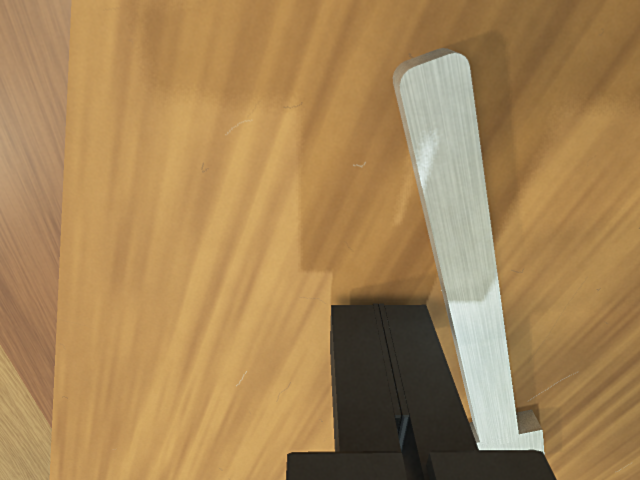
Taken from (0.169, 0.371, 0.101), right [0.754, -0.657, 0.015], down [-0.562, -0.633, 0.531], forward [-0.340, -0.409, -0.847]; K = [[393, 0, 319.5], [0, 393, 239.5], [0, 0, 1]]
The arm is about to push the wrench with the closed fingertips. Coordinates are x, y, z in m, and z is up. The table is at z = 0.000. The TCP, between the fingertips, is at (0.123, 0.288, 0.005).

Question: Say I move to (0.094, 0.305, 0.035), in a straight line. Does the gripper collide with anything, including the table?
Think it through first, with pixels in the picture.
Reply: Path of the gripper's tip: (375, 323) to (269, 417)
Height above the table: 0.005 m to 0.035 m
Nothing is in the way.
Answer: No.

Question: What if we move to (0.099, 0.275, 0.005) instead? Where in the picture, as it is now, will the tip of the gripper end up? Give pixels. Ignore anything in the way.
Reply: (344, 373)

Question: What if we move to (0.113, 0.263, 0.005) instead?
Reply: (393, 372)

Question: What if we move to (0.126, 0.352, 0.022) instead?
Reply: (226, 215)
